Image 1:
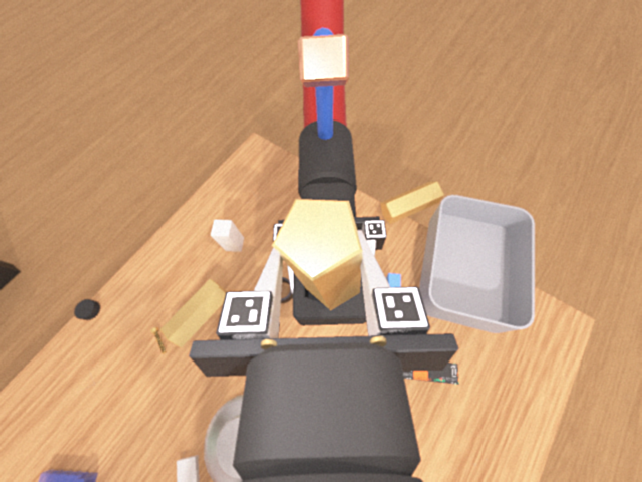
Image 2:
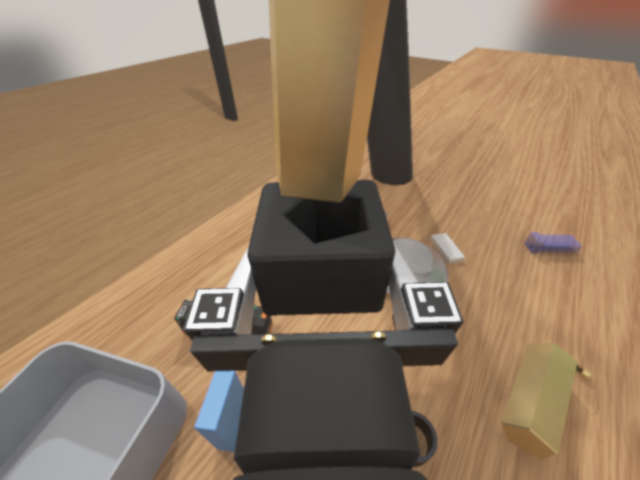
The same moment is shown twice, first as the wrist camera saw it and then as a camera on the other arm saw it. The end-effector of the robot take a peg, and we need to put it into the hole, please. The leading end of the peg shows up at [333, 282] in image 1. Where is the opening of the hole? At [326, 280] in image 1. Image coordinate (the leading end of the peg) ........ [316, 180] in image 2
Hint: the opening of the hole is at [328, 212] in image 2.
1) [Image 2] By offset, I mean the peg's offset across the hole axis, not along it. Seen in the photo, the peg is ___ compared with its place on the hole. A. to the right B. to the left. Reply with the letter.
B
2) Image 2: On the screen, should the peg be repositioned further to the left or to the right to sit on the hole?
It should be repositioned further to the right.
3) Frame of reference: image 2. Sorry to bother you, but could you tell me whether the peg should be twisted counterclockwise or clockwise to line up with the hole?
Counterclockwise
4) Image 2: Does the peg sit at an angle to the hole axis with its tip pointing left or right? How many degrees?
left, 5 deg
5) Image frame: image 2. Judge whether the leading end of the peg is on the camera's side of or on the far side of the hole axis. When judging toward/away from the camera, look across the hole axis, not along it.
far side
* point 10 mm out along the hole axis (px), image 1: [326, 276]
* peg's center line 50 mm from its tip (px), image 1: [326, 262]
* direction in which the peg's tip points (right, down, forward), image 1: [0.11, 0.35, 0.93]
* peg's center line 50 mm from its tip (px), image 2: [323, 40]
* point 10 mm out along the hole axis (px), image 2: [328, 193]
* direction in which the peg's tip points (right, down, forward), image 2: [-0.06, 0.75, 0.66]
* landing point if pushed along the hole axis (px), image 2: [317, 206]
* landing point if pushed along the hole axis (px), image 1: [333, 286]
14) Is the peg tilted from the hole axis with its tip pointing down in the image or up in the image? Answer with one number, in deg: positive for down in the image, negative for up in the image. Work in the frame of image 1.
-2
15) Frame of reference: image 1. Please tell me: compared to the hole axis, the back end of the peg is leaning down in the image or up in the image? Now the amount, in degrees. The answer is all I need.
down, 2 deg
